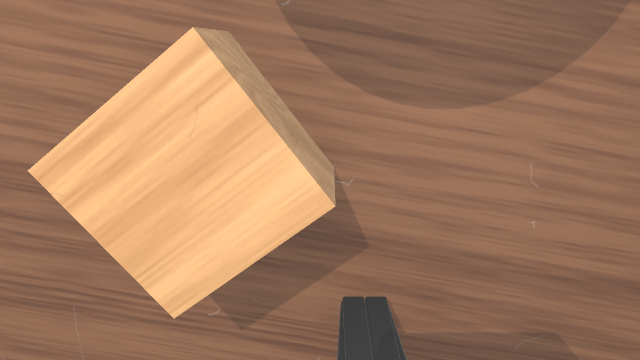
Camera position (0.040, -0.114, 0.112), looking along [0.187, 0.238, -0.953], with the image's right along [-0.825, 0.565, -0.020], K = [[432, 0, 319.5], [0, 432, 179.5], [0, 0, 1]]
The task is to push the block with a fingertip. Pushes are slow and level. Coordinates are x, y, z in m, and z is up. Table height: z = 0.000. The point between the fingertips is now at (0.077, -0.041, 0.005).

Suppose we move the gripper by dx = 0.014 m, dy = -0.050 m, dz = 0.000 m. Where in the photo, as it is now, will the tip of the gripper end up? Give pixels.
(219, 230)

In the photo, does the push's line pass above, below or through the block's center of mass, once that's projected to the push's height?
Below it

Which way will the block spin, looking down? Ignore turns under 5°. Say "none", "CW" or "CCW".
CW
